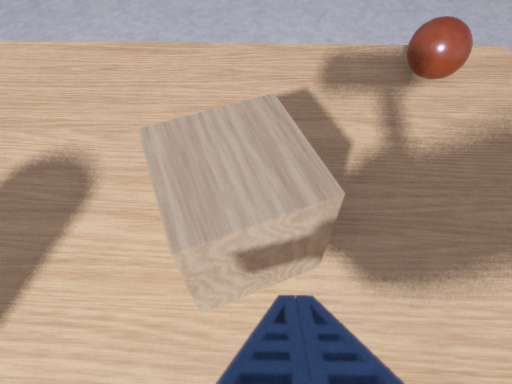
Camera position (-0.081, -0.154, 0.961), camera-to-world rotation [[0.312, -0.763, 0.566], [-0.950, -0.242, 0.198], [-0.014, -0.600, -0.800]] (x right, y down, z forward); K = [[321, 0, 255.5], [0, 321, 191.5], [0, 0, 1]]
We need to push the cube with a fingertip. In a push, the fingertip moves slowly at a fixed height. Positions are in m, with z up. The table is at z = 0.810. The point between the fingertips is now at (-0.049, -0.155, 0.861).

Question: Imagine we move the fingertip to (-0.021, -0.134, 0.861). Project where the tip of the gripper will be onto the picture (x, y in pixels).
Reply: (259, 215)

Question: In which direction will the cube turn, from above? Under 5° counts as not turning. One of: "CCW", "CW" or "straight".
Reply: straight

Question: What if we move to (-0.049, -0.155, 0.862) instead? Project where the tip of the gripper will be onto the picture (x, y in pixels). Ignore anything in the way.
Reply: (295, 306)

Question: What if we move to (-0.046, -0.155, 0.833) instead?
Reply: (290, 322)

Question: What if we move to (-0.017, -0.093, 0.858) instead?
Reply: (165, 186)

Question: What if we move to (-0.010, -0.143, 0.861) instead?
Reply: (290, 198)

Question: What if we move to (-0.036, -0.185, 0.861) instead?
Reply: (401, 298)

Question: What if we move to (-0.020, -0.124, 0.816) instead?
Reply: (240, 259)

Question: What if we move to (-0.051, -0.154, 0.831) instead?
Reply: (285, 335)
